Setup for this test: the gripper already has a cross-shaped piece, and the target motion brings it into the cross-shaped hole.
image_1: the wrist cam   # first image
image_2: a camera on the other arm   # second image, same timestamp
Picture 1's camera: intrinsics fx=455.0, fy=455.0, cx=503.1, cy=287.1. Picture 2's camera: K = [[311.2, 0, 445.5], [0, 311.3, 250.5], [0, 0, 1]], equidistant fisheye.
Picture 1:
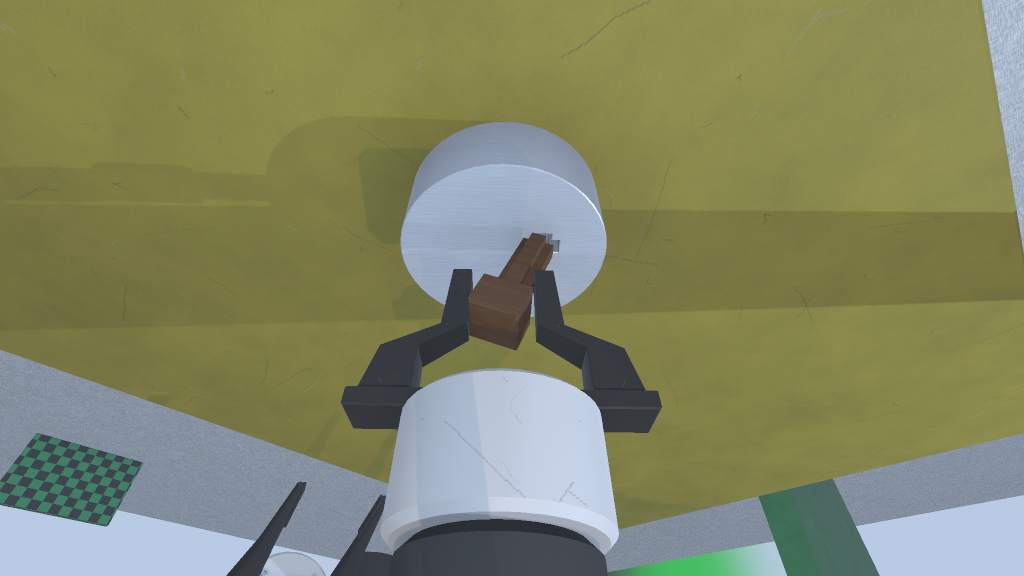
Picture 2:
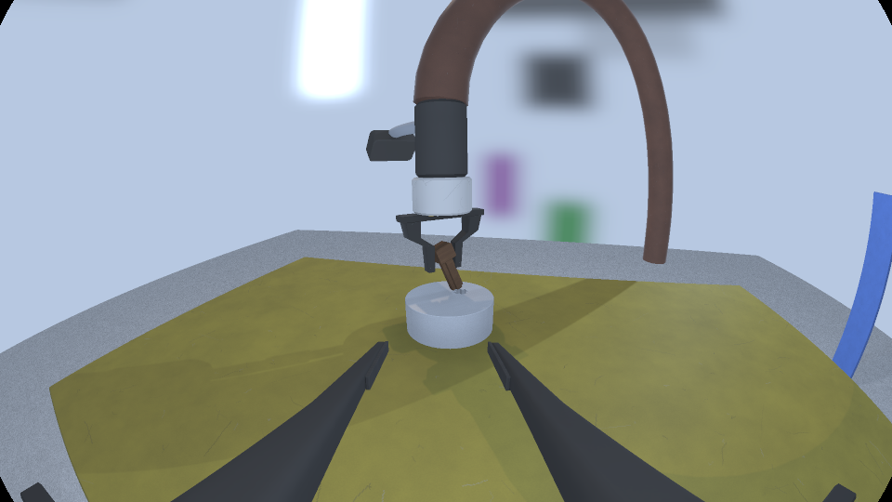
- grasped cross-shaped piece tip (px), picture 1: [538, 246]
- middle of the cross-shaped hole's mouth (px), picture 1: [542, 246]
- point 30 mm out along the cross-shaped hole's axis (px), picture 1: [546, 299]
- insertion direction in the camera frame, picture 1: [0.01, -0.72, 0.69]
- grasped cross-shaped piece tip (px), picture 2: [457, 287]
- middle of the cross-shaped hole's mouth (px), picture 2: [460, 291]
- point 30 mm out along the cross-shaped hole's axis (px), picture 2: [460, 263]
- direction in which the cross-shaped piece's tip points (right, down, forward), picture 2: [0.37, 0.86, 0.35]
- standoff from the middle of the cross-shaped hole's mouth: 4.0 mm
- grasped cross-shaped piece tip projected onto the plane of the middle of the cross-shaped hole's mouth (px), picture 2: [457, 290]
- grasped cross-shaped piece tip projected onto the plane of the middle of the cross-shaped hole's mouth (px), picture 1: [538, 239]
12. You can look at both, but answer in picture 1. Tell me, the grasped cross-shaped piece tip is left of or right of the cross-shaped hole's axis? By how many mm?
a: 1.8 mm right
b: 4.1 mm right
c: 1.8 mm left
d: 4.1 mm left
c
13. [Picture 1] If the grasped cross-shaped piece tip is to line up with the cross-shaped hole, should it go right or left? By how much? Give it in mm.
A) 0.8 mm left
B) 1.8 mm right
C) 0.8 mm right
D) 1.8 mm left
B
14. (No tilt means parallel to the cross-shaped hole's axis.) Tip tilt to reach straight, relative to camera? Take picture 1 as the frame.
7.7° toward the camera.
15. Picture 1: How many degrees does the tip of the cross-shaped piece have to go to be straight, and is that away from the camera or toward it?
7.7°, toward the camera
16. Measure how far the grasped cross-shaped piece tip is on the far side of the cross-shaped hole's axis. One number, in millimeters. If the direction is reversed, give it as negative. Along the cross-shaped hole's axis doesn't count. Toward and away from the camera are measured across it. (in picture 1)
-3.7
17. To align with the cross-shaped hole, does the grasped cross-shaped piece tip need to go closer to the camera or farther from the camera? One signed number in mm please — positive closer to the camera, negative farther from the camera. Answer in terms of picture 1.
-3.7
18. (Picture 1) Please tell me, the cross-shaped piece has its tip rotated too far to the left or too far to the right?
Too far to the right.
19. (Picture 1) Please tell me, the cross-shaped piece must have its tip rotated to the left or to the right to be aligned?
To the left.
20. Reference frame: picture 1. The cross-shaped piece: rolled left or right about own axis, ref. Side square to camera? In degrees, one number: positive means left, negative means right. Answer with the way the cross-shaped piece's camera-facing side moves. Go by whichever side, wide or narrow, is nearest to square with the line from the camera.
19.9
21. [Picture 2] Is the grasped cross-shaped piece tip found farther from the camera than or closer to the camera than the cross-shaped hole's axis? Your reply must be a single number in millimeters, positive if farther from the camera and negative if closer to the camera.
1.8
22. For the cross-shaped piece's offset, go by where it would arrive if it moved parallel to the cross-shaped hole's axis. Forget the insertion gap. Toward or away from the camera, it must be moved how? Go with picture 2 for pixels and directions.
Toward the camera
